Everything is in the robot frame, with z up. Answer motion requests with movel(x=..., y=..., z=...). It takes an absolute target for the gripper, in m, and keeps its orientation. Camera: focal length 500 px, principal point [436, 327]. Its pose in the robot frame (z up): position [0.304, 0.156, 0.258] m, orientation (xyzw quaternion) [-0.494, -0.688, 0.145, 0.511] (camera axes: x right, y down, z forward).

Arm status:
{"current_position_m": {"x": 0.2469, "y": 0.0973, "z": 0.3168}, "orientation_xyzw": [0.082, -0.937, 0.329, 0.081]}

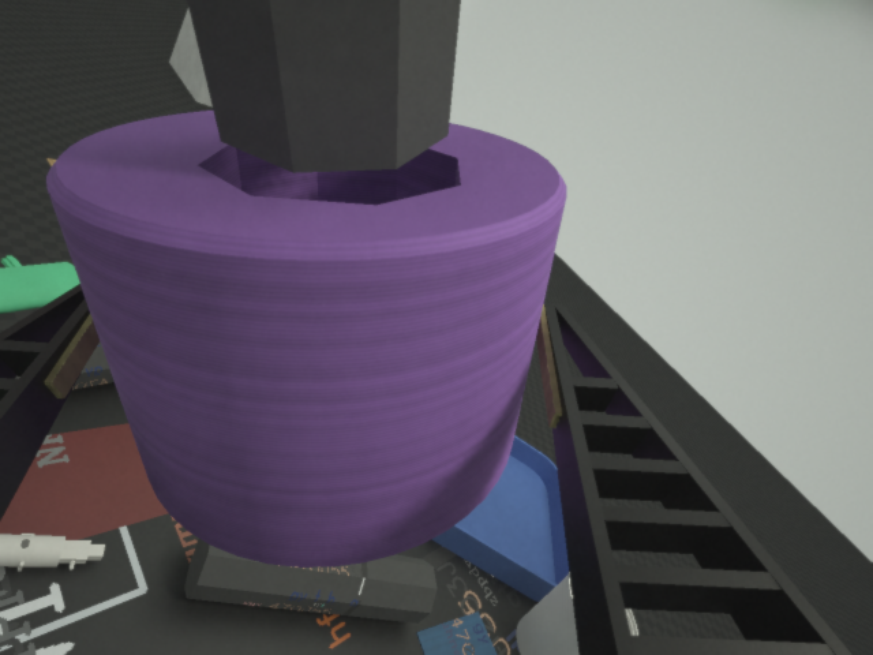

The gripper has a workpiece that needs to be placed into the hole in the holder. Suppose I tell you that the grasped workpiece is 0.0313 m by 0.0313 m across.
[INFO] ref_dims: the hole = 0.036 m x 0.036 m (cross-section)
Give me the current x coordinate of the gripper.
0.2469

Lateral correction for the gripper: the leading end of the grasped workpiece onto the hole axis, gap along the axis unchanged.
movel(x=0.2496, y=0.0980, z=0.3172)
